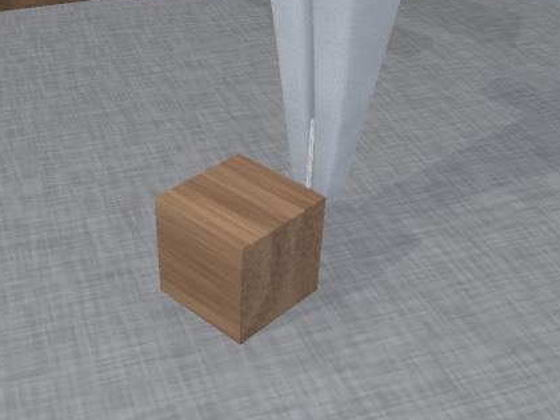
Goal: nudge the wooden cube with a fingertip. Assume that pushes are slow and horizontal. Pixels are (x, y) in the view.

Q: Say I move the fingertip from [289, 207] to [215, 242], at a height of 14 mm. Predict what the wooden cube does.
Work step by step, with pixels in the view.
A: In the view, it goes mostly left.
The center of mass is at [239, 245]. Projected to the push's height, it's at [239, 263].
The push's line passes above the center of mass.
Pushing left, above the center of mass, turns it counterclockwise.
Answer: It slides, and turns counterclockwise by about 25° (seen from above).
